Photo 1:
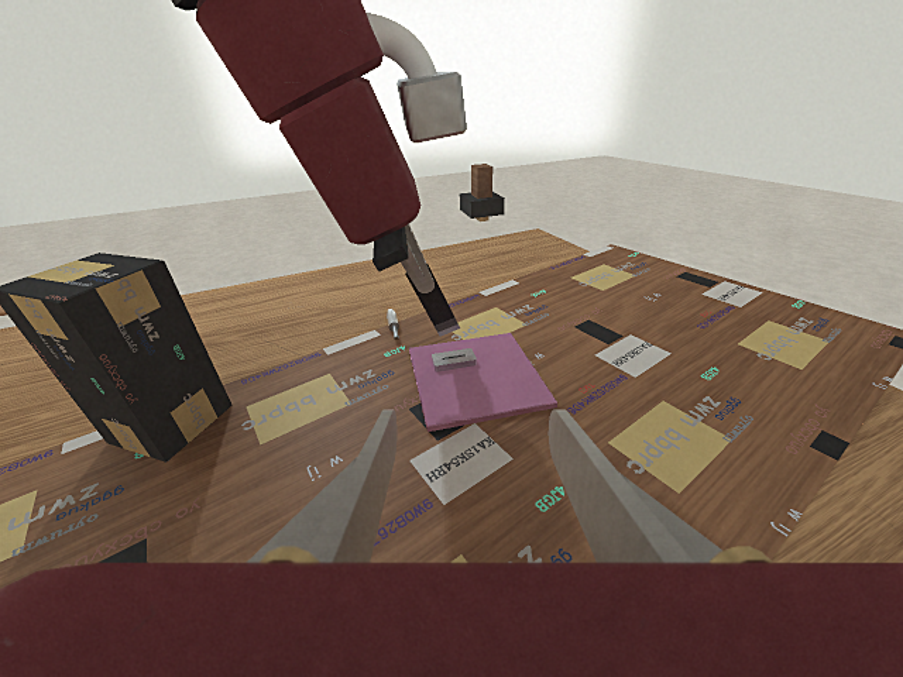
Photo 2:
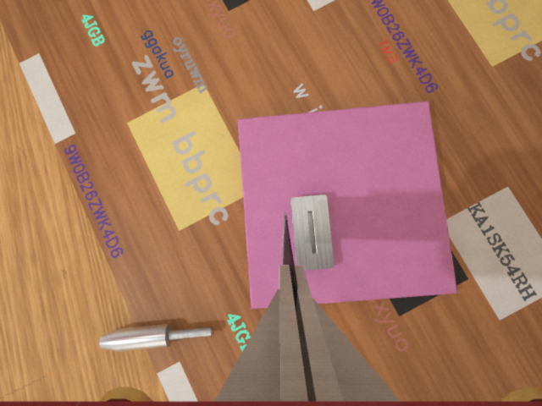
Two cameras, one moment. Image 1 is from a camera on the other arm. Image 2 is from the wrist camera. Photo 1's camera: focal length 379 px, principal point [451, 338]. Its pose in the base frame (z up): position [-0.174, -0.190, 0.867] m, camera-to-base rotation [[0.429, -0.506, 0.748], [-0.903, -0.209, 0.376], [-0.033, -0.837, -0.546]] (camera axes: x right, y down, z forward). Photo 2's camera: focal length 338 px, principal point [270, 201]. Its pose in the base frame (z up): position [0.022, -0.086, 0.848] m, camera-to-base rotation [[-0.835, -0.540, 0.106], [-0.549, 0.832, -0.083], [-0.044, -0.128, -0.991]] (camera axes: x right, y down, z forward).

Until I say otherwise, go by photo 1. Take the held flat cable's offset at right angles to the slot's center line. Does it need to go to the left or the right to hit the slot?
right
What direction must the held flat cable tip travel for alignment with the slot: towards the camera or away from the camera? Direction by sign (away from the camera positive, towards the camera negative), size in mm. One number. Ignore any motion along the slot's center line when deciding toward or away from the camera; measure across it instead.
-10.9
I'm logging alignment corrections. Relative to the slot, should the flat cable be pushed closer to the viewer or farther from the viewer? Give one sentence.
It should be pushed closer to the viewer.
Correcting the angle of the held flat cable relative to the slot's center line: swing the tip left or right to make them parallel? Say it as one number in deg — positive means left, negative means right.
20.8
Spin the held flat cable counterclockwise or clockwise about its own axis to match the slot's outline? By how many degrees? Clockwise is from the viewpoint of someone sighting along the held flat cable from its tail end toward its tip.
7.5° counterclockwise
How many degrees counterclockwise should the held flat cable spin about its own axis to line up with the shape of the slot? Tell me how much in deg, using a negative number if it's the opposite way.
7.5
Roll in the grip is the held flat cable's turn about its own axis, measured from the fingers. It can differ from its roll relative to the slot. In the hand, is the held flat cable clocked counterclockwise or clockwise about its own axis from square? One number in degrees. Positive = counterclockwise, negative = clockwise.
-2.3
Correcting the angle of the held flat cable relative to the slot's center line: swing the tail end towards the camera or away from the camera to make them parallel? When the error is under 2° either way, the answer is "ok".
away
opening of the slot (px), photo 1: [453, 356]
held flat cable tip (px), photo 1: [450, 332]
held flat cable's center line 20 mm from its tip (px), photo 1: [438, 310]
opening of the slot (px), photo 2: [312, 232]
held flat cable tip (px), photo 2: [284, 233]
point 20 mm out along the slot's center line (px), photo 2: [316, 230]
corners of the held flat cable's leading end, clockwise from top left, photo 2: [283, 212], [286, 212], [284, 253], [281, 253]
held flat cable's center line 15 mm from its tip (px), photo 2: [285, 248]
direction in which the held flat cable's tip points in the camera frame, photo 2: [0.00, -0.24, 0.97]
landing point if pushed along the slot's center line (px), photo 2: [284, 234]
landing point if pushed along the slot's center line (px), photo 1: [450, 347]
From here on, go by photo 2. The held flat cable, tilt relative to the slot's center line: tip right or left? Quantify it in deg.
2.3° left
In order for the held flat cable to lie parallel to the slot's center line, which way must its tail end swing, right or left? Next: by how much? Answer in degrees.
2.3° left
